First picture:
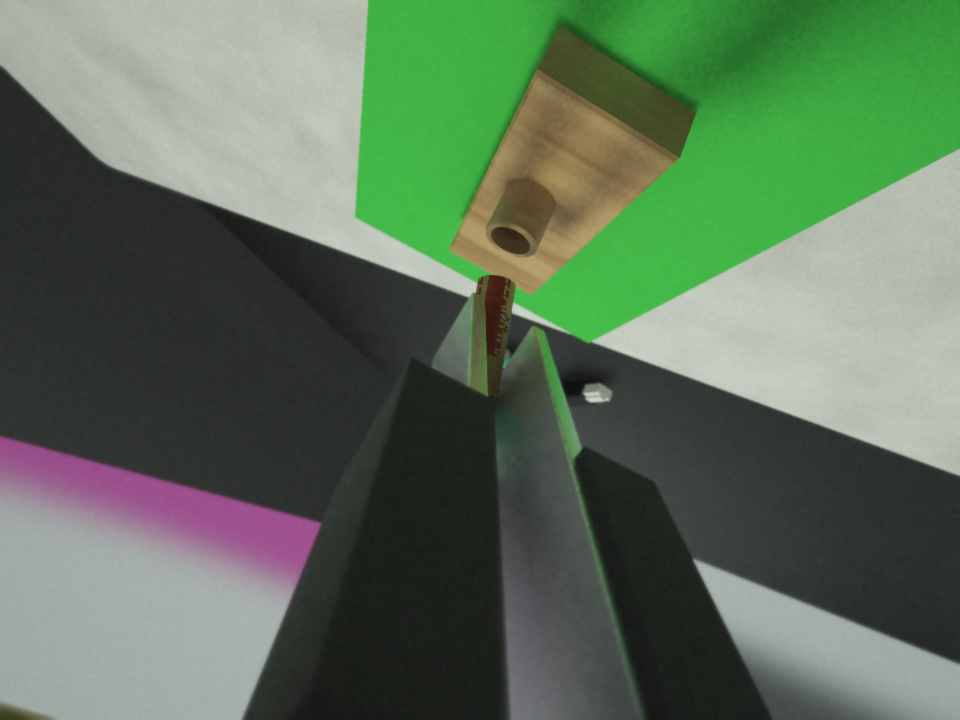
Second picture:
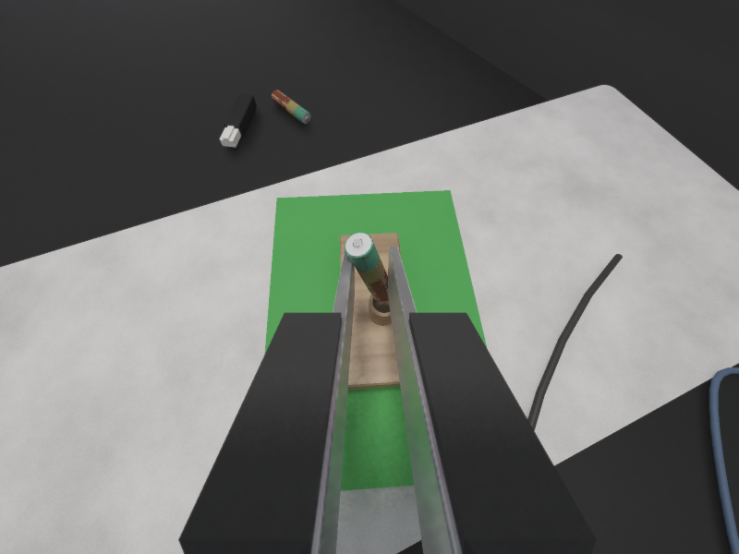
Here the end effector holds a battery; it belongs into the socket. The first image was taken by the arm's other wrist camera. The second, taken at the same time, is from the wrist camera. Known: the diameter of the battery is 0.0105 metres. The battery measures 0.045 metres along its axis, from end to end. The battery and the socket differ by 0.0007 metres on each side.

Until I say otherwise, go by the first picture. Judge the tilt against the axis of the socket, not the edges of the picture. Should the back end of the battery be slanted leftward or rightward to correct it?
It should be slanted leftward.
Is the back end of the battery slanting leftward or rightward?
It slants rightward.
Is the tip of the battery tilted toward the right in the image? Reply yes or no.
no
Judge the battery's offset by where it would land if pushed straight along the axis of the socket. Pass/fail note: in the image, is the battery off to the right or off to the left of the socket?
Off to the right
